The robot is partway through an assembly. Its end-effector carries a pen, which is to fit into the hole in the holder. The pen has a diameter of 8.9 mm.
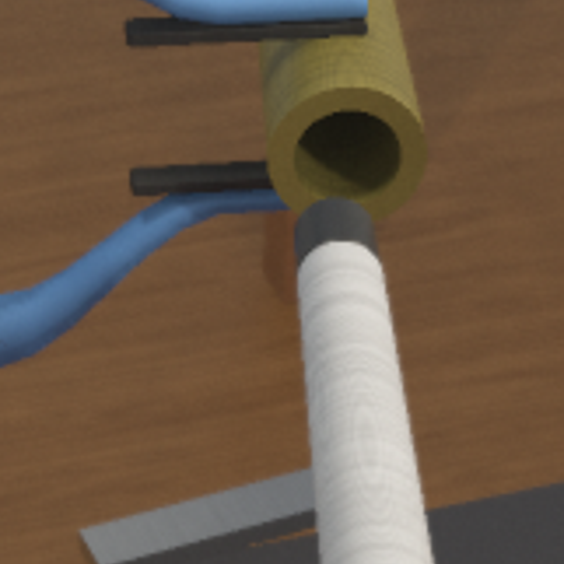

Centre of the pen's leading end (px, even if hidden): (333, 231)
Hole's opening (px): (347, 158)
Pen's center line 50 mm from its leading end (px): (364, 471)
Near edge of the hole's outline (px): (340, 111)
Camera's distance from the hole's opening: 22.5 cm
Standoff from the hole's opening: 19.4 mm
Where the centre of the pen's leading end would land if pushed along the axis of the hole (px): (322, 146)
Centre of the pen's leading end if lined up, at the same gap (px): (360, 244)
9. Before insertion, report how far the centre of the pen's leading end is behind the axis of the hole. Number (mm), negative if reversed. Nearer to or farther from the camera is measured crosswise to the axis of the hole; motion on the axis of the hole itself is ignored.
-2.2
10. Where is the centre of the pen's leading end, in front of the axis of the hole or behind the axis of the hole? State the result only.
In front
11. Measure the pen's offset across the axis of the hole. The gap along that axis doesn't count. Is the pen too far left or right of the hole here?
left
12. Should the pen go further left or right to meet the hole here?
right
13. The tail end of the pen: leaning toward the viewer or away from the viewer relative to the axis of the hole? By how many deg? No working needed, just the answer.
Toward, 6.8°
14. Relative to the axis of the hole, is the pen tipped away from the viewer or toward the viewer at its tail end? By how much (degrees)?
Toward, 6.8°
